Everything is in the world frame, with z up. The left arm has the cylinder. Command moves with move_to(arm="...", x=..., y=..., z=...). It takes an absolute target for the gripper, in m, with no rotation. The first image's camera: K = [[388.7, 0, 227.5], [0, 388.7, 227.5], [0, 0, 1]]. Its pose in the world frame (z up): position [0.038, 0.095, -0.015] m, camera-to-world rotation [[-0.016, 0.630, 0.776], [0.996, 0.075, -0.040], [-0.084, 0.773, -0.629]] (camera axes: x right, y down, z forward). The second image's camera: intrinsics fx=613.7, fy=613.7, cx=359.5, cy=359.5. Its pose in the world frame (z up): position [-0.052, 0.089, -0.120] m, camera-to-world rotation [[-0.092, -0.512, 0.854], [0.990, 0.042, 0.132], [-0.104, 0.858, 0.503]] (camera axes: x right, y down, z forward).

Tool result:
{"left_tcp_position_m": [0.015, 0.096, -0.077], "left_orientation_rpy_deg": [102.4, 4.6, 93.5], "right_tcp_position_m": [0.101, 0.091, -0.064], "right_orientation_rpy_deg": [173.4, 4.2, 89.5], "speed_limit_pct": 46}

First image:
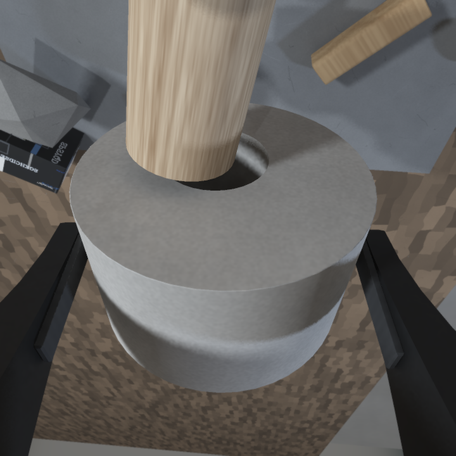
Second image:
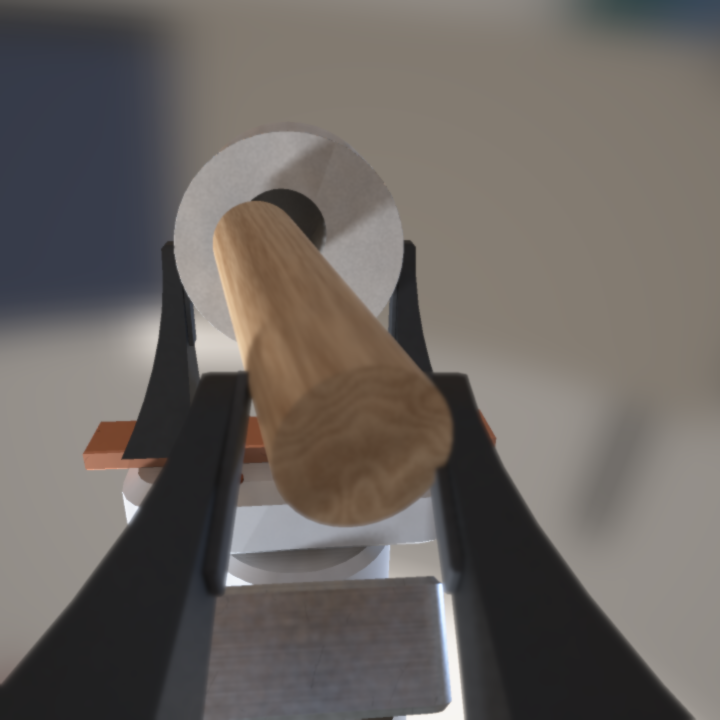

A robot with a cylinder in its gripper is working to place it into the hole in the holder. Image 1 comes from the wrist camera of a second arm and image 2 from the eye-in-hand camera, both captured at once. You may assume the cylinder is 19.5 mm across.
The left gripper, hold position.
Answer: move_to(arm="left", x=0.015, y=0.096, z=-0.077)
